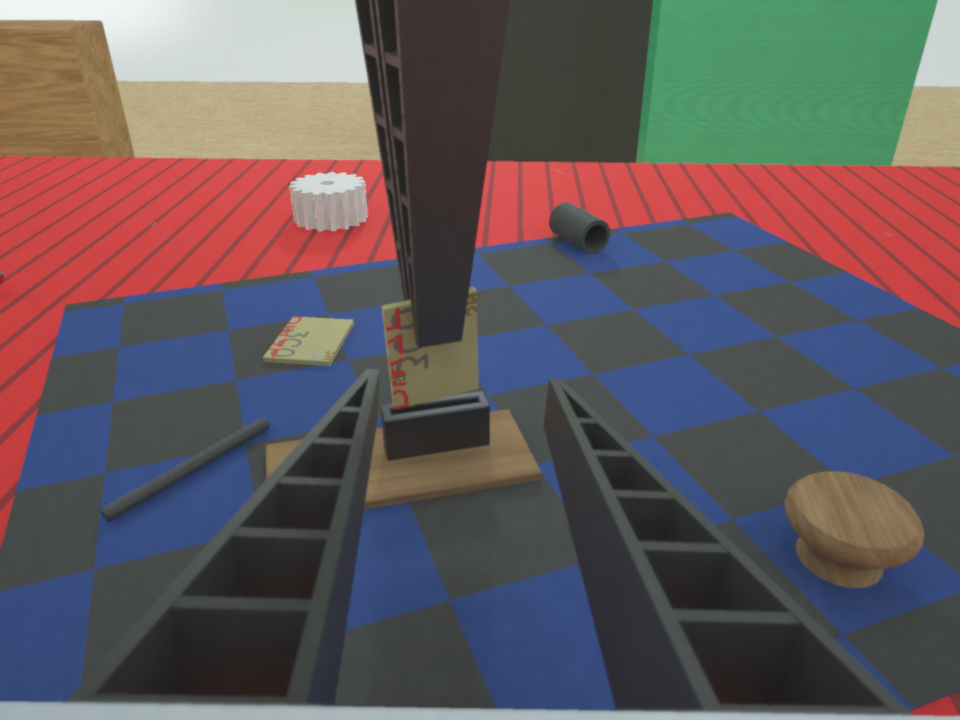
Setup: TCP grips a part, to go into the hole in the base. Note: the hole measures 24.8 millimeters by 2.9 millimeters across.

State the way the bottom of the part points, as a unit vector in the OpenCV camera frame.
[0.02, 0.80, 0.60]

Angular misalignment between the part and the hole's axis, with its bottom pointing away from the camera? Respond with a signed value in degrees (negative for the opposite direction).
6

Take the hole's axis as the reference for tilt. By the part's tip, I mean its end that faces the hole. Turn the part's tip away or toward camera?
toward

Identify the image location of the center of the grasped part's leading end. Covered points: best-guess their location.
(436, 397)

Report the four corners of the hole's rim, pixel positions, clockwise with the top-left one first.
(390, 408), (476, 396), (479, 401), (392, 414)

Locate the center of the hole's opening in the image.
(435, 405)

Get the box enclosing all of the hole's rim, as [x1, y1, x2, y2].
[390, 396, 479, 414]

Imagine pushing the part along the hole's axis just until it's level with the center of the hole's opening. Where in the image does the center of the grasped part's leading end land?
(436, 410)

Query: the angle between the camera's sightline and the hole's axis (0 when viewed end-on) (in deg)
56

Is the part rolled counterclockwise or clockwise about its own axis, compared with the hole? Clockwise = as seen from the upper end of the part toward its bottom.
counterclockwise

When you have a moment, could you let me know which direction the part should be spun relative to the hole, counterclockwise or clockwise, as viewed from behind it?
Clockwise

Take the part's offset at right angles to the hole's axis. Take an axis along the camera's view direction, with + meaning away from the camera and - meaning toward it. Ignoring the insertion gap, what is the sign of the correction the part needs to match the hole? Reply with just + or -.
+

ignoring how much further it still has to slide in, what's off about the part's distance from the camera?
it's too close
